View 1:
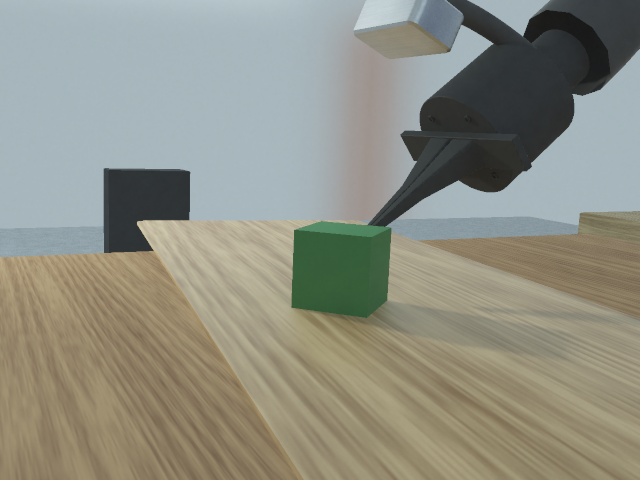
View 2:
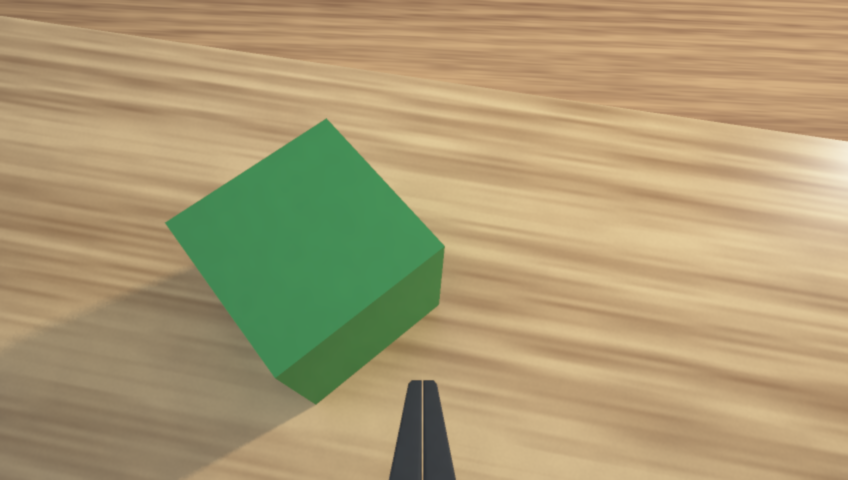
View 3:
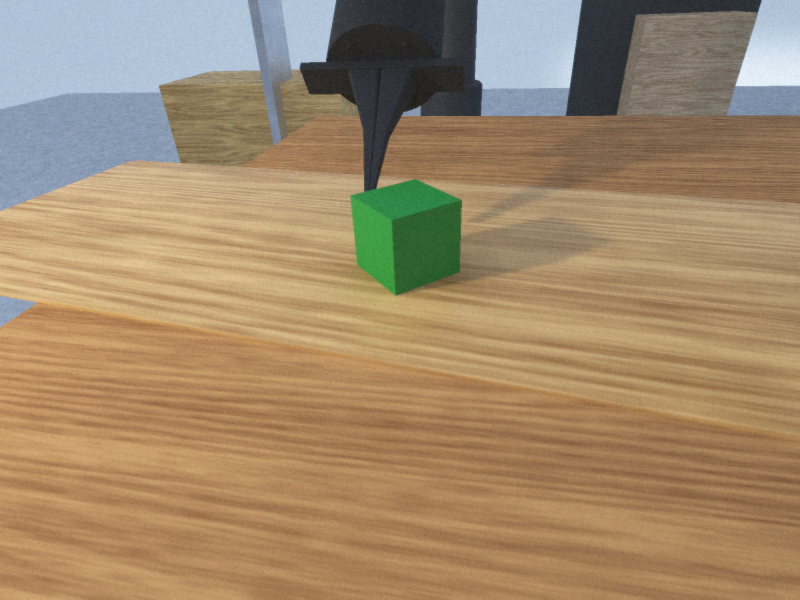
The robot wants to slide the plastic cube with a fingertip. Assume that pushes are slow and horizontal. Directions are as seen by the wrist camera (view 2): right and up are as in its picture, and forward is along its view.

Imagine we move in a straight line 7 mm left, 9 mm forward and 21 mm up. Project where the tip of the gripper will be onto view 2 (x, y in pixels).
(389, 278)

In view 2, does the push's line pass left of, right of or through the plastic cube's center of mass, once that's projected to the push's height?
Right of it

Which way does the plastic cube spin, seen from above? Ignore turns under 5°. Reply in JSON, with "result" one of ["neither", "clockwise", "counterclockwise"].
{"result": "counterclockwise"}
